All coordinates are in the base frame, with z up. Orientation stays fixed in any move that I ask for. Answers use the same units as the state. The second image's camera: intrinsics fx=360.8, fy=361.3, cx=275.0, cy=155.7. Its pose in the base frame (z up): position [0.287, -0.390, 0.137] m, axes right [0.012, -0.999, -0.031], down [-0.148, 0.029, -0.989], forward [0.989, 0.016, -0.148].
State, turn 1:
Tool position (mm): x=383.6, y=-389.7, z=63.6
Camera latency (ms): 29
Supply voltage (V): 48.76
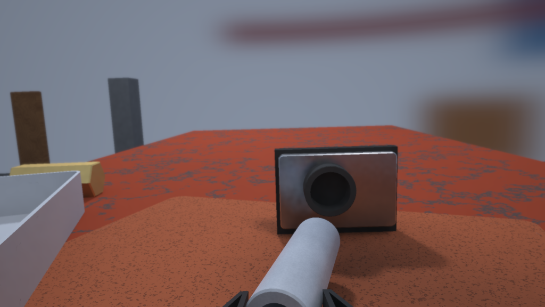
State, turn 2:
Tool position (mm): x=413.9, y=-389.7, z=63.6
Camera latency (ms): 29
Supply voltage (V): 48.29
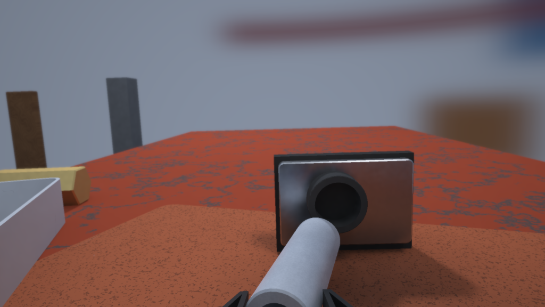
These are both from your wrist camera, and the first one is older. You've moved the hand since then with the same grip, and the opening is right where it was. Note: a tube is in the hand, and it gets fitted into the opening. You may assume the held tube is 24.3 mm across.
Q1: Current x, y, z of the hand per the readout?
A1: x=413.9, y=-389.7, z=63.6
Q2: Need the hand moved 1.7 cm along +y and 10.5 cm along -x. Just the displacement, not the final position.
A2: x=-105.0, y=17.0, z=0.0
